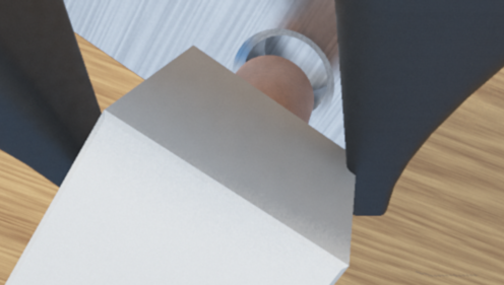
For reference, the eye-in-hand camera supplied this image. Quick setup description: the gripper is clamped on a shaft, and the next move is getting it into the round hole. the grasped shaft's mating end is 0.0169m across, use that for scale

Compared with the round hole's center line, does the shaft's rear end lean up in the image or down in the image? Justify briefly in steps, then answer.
Tip at (273, 95)
50 mm back along its center line: (226, 180)
If it were straight, that would be at (183, 222)
The difference has a component of 41.9 px up in the image
At about 6.23 px/mm, that's 41.9 / 6.23 = 6.7 mm
Its rear end leans asin(6.7 / 50) = 8° that way, so its tip points down in the image
=> Up
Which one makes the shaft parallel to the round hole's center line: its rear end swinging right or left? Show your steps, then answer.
Tip at (273, 95)
50 mm back along its center line: (226, 180)
If it were straight, that would be at (183, 222)
The difference has a component of 47.3 px right
At about 6.83 px/mm, that's 47.3 / 6.83 = 6.9 mm
Its rear end leans asin(6.9 / 50) = 8° that way, so its tip points left
=> Left
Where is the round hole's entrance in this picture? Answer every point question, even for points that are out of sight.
(283, 81)
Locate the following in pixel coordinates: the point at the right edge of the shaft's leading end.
(304, 96)
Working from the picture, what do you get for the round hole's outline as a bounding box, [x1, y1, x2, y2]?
[241, 38, 325, 121]
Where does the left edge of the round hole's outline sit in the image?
(241, 79)
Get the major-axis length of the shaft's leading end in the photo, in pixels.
65
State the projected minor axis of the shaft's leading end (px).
61
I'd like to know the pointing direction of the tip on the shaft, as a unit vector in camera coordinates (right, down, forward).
[0.00, -0.43, 0.90]
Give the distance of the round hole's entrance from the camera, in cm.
15.4 cm
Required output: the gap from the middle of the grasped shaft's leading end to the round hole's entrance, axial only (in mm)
8.2
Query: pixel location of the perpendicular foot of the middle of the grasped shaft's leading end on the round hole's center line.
(273, 95)
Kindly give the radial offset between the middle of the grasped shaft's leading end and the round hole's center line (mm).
0.1
